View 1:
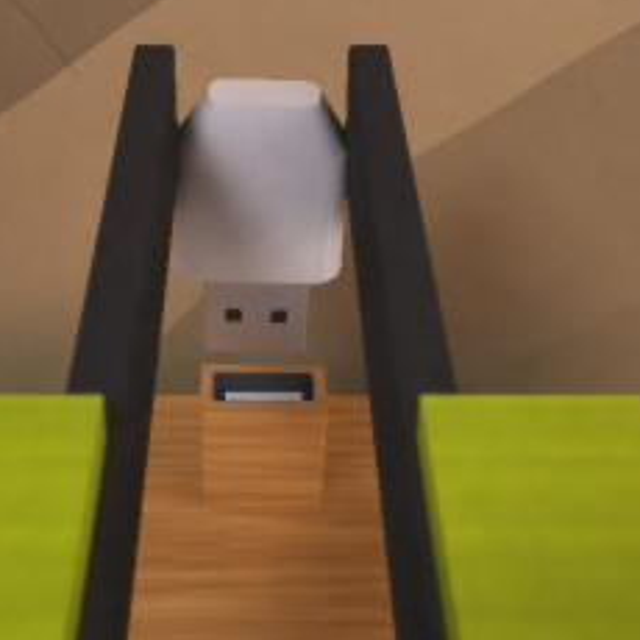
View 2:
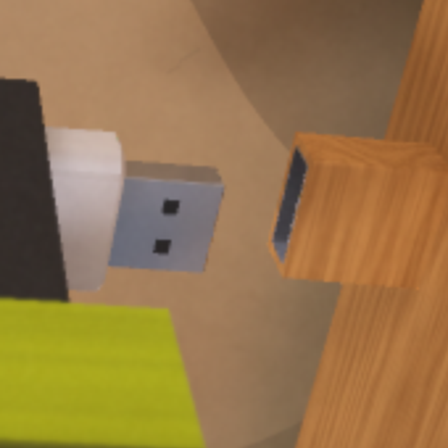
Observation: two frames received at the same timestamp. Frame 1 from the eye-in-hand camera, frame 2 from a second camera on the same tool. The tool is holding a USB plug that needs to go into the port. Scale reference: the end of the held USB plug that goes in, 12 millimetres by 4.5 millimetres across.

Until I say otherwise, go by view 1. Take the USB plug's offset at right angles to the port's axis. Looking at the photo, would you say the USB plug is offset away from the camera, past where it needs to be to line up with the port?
No
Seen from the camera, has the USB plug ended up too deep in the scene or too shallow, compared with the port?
Too shallow
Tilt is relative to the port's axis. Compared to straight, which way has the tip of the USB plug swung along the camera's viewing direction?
Away from the camera
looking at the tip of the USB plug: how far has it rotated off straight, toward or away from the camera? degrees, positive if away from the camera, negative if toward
+2°
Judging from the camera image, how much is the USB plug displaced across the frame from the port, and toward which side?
1.3 mm toward the left
